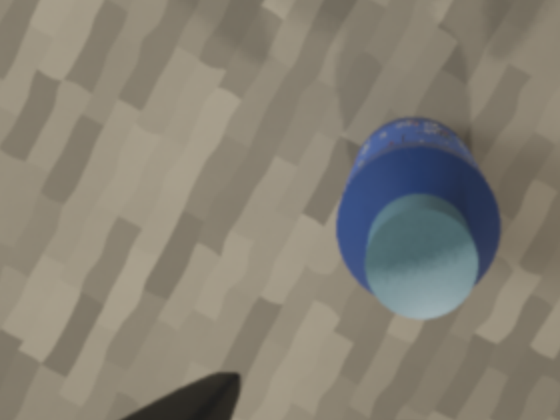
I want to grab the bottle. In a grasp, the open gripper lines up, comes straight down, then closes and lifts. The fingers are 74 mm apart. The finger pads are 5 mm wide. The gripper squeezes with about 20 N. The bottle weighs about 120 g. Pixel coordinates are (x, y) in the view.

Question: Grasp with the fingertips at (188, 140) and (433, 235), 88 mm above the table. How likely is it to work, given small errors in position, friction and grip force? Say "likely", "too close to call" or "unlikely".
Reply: unlikely
